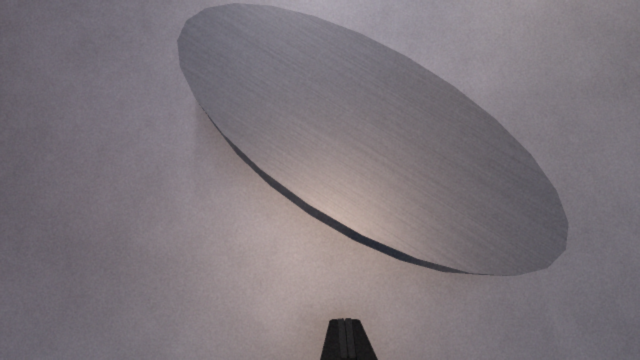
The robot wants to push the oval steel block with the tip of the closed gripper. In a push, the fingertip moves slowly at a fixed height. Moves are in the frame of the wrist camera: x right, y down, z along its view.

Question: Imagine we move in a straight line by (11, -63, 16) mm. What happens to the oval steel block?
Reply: It slides, and turns counterclockwise by about 15° (seen from above).

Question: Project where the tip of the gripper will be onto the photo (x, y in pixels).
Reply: (369, 150)

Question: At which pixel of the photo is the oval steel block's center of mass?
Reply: (356, 138)
